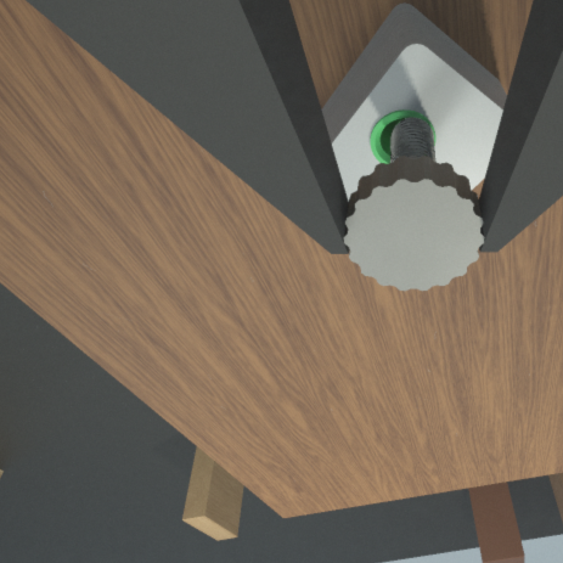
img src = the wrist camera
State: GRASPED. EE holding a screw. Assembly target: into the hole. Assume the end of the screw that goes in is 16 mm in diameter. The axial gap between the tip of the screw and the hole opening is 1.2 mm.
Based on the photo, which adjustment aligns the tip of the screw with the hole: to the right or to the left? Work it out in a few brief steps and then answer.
Leading end at [412, 136], hole at [403, 142]
Gap along the axis ≈ 1.2 mm
Pushed straight in, it lands at [412, 135]
Its miss has a component of 10.1 px to the right
Scale that way ≈ 2.68 px/mm
Offset = 10.1 / 2.68 = 3.8 mm
Answer: Left
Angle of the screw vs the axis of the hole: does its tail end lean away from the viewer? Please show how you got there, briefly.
Leading end at [412, 136]
50 mm back along its center line: [413, 213]
If it were straight, that would be at [431, 225]
The difference has a component of 14.1 px toward the viewer
At about 2.55 px/mm, that's 14.1 / 2.55 = 5.5 mm
Its tail end leans asin(5.5 / 50) = 6° that way, so its leading end points away from the viewer
Answer: No
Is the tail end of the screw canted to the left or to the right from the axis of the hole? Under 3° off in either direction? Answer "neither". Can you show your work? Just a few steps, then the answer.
Leading end at [412, 136]
50 mm back along its center line: [413, 213]
If it were straight, that would be at [431, 225]
The difference has a component of 15.0 px to the left
At about 3.38 px/mm, that's 15.0 / 3.38 = 4.4 mm
Its tail end leans asin(4.4 / 50) = 5° that way, so its leading end points to the right
Answer: Left
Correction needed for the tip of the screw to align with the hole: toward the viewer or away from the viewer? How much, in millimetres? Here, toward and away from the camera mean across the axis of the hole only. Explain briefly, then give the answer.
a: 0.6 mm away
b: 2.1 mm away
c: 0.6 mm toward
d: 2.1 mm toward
Leading end at [412, 136], hole at [403, 142]
Gap along the axis ≈ 1.2 mm
Pushed straight in, it lands at [412, 135]
Its miss has a component of 4.9 px toward the viewer
Scale that way ≈ 2.35 px/mm
Offset = 4.9 / 2.35 = 2.1 mm
Answer: b
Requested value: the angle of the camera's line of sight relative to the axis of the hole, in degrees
32
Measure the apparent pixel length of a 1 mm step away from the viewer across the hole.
2.3
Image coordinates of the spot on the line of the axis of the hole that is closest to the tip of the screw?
[403, 143]
